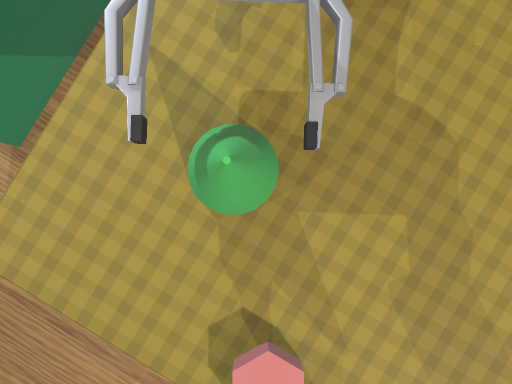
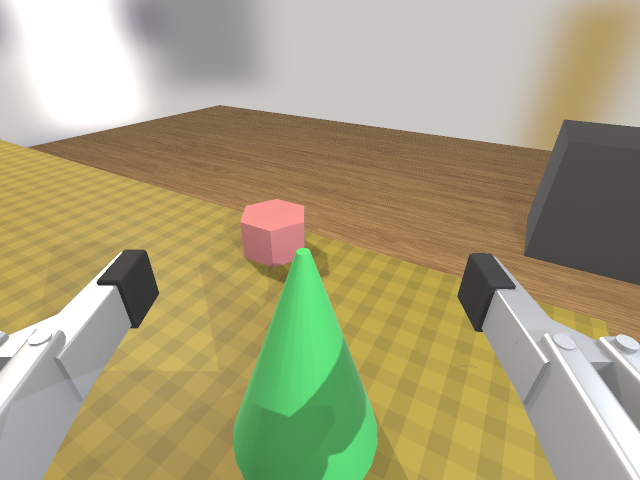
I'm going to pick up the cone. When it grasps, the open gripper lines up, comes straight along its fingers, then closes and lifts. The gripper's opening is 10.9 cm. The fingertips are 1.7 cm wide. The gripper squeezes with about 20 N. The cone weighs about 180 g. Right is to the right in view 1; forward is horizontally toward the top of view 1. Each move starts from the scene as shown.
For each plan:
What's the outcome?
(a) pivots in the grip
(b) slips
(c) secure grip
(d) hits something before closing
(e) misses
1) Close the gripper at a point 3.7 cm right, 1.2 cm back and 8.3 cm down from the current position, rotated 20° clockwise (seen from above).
d
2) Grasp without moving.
e
